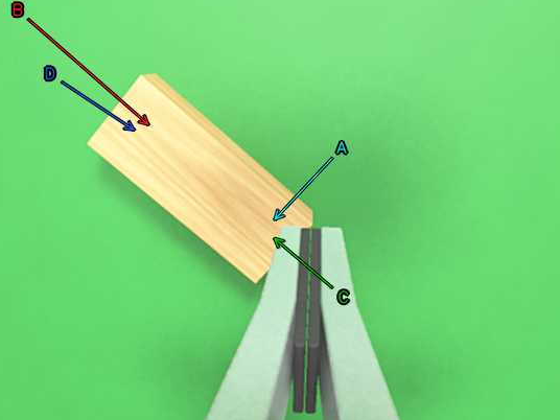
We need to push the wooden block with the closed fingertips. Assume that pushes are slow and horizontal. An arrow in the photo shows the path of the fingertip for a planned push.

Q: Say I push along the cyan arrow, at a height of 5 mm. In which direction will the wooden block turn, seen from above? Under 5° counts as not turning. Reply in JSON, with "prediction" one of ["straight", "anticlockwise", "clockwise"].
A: {"prediction": "clockwise"}
